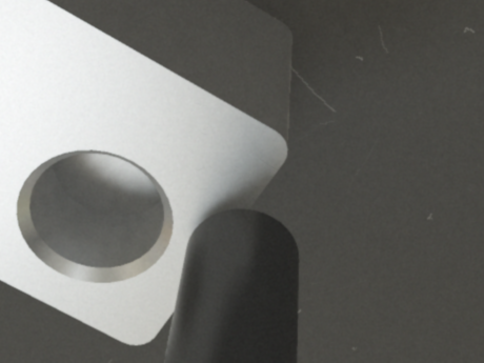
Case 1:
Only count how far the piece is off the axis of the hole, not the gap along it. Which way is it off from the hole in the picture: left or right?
Right

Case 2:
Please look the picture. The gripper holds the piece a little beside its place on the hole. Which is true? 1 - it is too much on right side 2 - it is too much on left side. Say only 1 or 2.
1
